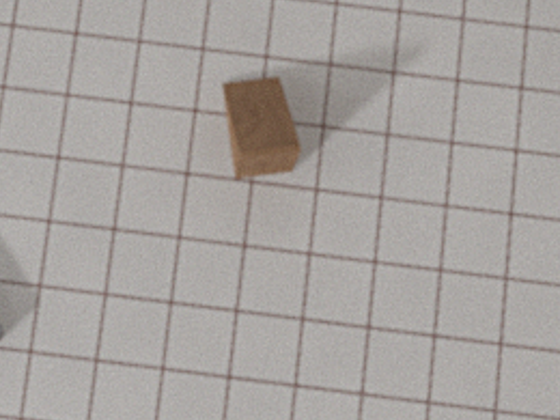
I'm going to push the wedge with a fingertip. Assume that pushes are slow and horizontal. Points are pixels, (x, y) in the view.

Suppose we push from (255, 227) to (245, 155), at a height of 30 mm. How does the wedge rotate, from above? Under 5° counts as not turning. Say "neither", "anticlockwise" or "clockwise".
clockwise
